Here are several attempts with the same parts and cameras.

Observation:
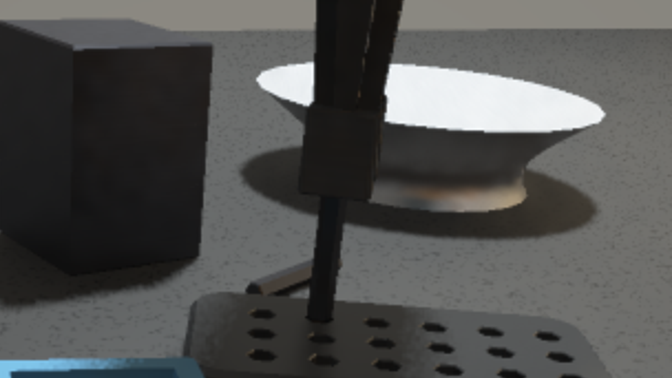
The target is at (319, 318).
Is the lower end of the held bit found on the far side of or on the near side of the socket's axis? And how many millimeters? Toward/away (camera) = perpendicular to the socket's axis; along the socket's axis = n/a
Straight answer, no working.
0 mm
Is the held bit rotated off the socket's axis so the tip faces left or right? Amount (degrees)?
0°

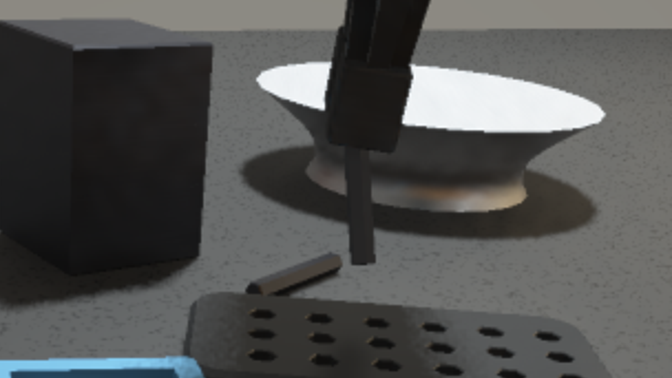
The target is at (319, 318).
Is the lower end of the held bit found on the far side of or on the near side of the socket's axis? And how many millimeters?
8 mm to the far side
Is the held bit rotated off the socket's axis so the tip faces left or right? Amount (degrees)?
10° right

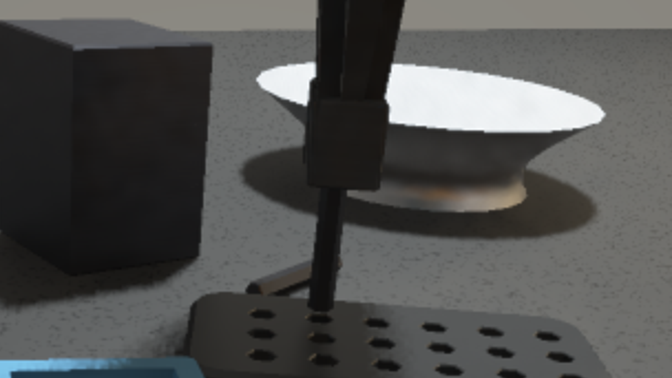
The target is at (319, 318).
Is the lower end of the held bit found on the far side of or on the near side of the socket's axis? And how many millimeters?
0 mm
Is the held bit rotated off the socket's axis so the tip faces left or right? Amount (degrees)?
0°

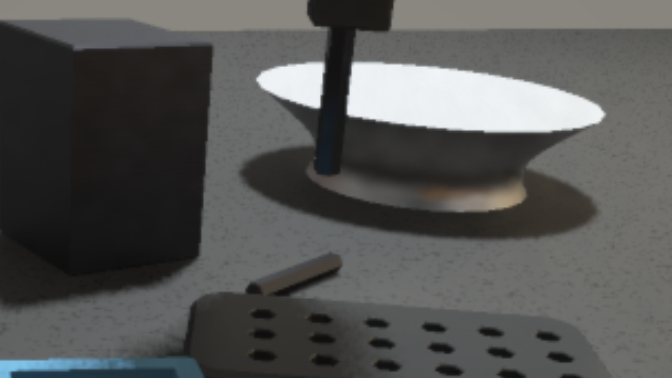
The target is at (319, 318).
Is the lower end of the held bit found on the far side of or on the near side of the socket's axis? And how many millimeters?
0 mm
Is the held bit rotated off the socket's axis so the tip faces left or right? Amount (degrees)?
0°

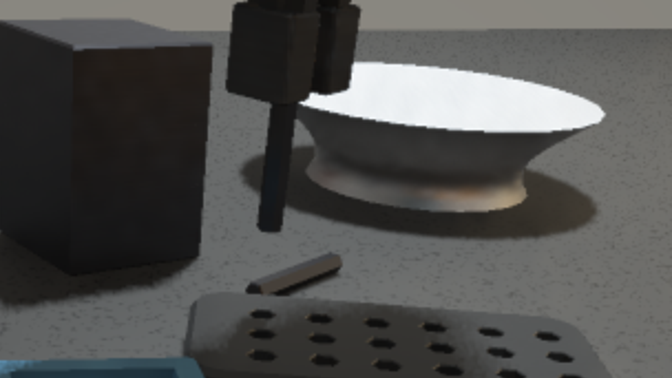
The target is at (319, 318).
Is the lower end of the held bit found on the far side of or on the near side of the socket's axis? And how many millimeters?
3 mm to the far side
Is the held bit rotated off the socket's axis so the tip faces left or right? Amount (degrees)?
2° left

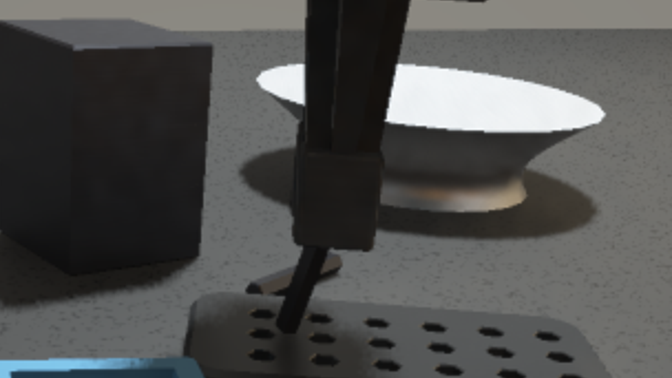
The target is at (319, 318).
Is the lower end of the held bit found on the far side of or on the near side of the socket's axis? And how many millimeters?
8 mm to the near side
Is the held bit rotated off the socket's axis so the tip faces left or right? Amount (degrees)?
11° left

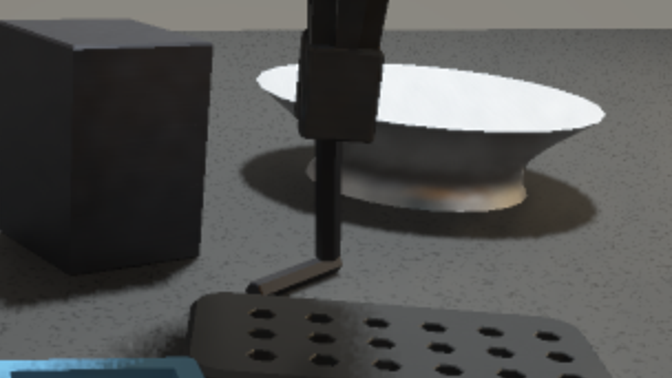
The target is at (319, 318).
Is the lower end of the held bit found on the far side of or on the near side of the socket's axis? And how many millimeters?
4 mm to the far side
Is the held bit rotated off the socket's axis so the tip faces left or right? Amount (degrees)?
5° right

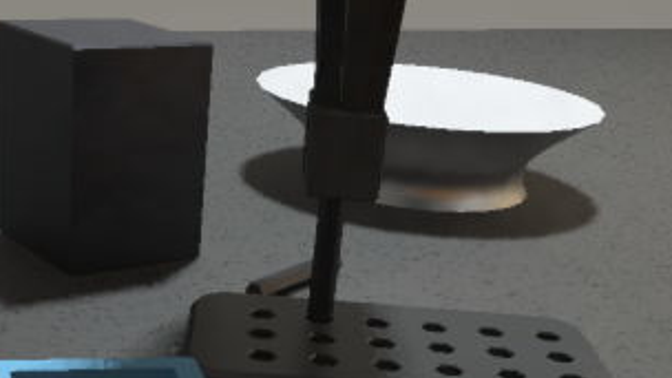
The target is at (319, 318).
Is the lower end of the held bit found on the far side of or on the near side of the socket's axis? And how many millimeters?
0 mm
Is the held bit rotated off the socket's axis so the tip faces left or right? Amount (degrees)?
0°
